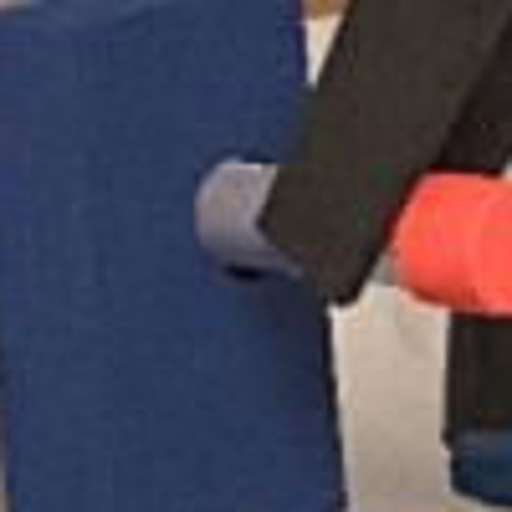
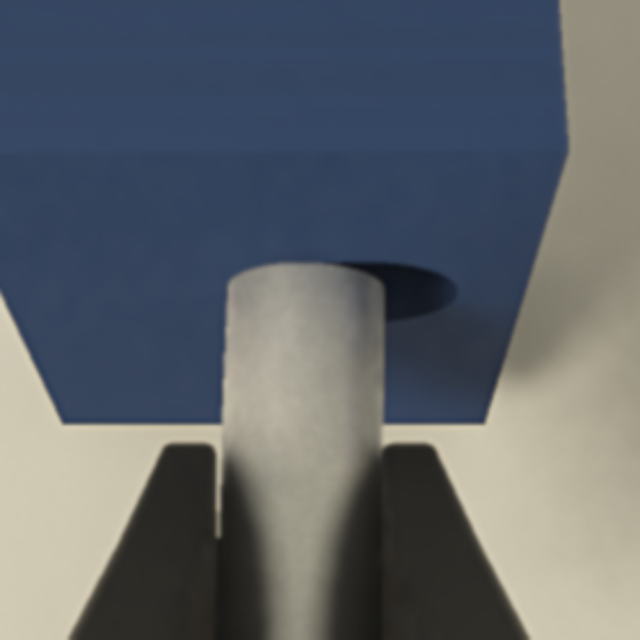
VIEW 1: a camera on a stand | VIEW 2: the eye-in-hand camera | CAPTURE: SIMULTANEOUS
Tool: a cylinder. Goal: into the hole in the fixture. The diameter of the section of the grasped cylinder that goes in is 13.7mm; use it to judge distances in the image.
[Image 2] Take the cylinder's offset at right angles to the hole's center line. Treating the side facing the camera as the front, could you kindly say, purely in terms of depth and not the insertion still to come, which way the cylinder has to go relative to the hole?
Toward the back

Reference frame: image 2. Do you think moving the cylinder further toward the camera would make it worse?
Yes

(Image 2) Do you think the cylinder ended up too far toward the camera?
Yes

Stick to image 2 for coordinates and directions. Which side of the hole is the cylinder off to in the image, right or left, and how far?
Left, 5 mm
